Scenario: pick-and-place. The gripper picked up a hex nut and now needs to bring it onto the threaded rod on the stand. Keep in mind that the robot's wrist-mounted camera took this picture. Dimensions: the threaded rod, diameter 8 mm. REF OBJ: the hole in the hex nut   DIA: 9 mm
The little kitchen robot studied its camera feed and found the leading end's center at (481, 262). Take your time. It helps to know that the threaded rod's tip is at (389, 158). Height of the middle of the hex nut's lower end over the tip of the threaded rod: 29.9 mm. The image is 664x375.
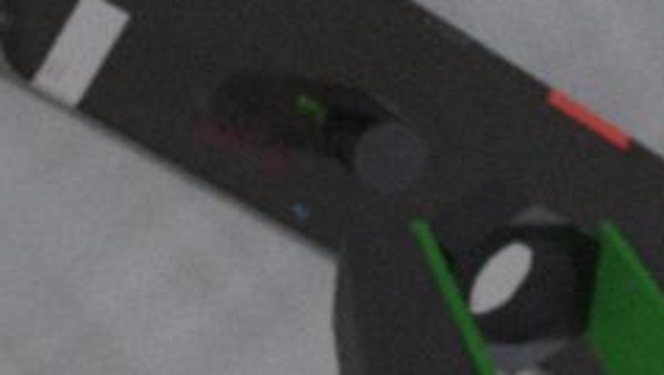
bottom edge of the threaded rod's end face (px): (386, 194)
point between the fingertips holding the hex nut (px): (503, 274)
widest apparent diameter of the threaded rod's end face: 79 px
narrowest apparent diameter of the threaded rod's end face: 70 px
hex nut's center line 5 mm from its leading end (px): (512, 285)
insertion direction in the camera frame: [-0.11, -0.39, 0.91]
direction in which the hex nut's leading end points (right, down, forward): [-0.26, -0.40, 0.88]
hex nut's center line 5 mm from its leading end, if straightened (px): (503, 284)
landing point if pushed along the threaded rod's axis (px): (378, 157)
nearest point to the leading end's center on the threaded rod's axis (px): (495, 263)

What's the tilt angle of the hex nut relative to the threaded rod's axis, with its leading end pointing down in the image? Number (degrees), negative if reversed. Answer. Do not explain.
-1.1

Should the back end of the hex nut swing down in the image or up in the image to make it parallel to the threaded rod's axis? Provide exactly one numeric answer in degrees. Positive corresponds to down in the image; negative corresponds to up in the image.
-1.1

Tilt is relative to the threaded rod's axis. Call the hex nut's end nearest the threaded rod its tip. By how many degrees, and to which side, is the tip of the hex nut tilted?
8.7° to the left

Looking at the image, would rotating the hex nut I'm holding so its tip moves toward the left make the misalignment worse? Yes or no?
Yes

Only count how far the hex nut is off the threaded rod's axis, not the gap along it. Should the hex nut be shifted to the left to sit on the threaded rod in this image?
No

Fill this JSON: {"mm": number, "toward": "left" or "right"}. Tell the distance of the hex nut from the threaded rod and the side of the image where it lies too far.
{"mm": 1.2, "toward": "left"}
